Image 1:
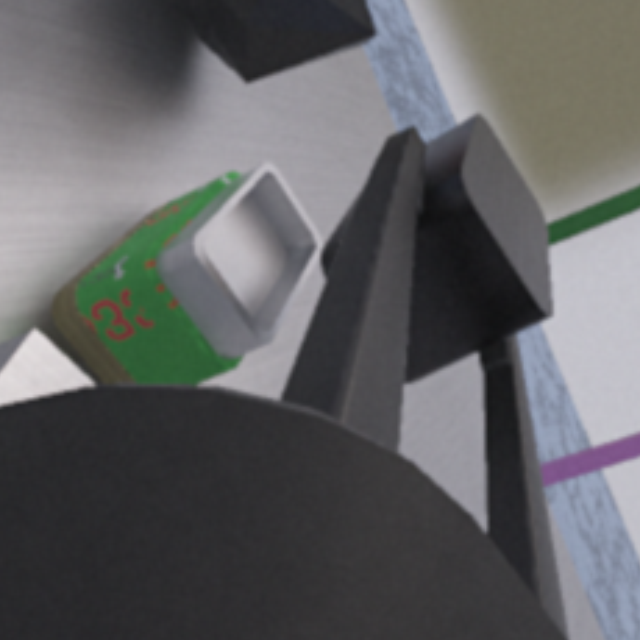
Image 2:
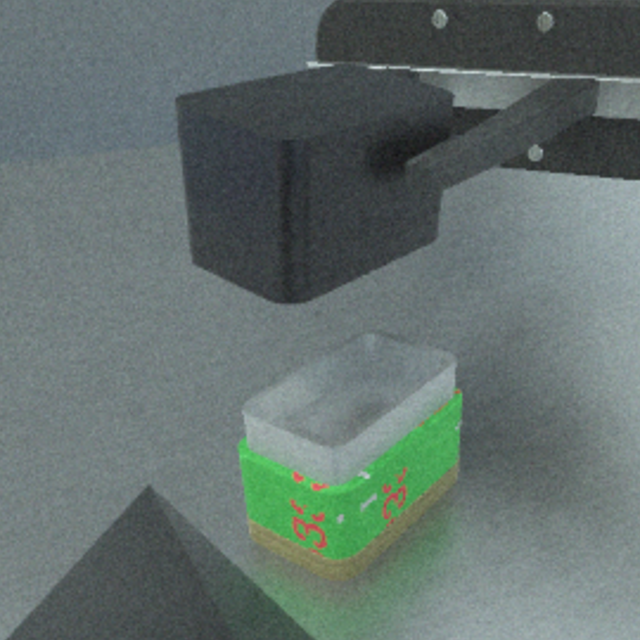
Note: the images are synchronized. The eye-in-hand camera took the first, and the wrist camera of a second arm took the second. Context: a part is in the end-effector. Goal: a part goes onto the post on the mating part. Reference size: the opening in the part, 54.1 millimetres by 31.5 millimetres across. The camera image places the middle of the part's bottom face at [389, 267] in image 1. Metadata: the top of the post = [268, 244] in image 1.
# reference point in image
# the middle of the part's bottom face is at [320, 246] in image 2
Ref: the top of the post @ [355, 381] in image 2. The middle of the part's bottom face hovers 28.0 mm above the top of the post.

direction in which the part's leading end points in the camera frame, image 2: [-0.08, 0.76, 0.64]
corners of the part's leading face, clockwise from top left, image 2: [177, 257], [344, 196], [448, 236], [289, 312]
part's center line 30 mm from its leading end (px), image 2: [323, 113]
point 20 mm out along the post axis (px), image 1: [335, 212]
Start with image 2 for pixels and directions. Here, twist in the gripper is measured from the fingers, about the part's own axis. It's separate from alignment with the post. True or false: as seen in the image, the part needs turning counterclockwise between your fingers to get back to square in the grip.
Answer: True
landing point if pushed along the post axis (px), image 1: [292, 309]
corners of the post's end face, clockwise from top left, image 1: [269, 157], [325, 244], [266, 352], [187, 243]
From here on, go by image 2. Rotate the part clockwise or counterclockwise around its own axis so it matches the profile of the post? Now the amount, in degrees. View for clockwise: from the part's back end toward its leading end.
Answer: counterclockwise, 3 degrees
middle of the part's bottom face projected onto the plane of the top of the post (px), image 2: [326, 350]
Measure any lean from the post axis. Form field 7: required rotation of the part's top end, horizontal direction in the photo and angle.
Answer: Left, 4°
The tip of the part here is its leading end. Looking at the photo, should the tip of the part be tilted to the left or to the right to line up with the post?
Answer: To the right.
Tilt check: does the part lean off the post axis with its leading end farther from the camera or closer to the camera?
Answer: farther
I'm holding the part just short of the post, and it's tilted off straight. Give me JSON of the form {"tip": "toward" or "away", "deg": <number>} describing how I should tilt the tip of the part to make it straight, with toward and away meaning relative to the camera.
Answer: {"tip": "toward", "deg": 3}
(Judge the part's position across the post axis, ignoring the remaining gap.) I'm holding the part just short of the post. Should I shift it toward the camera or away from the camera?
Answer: I should shift it toward the camera.
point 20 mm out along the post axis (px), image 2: [352, 305]
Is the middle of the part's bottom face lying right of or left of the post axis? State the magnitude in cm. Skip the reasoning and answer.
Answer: left, 0.69 cm
